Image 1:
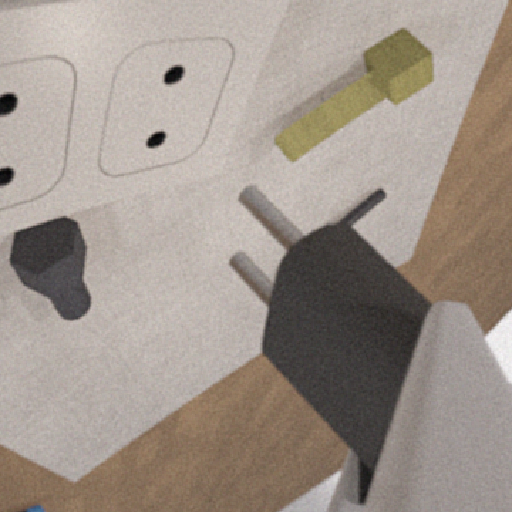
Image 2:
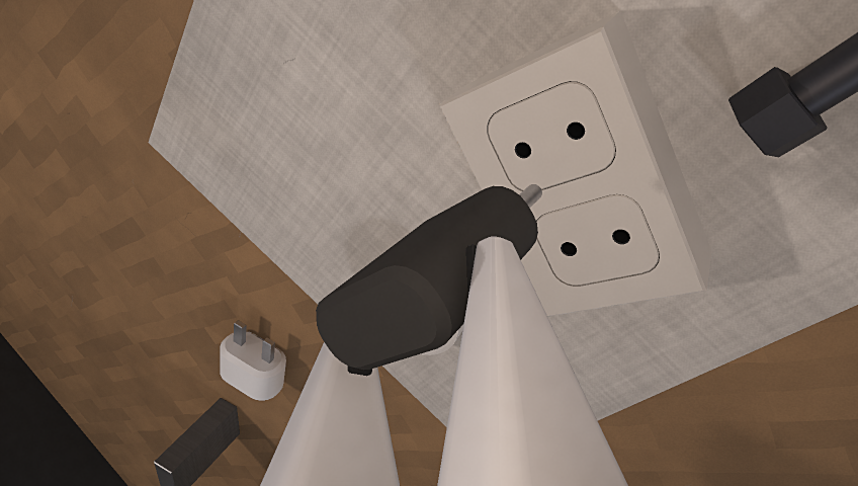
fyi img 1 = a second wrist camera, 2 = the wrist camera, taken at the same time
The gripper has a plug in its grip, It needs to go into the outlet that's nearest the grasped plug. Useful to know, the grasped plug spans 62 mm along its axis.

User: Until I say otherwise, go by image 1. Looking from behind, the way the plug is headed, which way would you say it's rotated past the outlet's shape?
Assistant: Counterclockwise.
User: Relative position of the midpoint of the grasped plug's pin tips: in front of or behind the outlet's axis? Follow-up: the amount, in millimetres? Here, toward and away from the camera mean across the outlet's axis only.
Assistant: in front, 3 mm
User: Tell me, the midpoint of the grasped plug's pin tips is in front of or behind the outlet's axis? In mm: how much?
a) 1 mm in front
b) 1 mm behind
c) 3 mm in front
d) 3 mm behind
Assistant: c
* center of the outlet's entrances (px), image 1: (164, 108)
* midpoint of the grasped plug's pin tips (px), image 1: (239, 226)
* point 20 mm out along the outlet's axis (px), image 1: (202, 161)
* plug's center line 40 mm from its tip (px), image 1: (376, 369)
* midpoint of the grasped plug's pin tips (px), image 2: (507, 205)
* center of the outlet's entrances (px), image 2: (548, 140)
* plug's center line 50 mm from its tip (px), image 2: (405, 297)
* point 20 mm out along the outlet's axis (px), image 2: (529, 164)
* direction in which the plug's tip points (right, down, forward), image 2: [0.52, -0.43, 0.74]
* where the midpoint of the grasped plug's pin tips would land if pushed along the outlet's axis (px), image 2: (549, 150)
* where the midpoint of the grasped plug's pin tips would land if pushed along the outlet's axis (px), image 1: (153, 107)
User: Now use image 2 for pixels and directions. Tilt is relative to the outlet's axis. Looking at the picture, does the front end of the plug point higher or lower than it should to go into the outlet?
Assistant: lower
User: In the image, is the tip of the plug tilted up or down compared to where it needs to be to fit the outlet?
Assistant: down
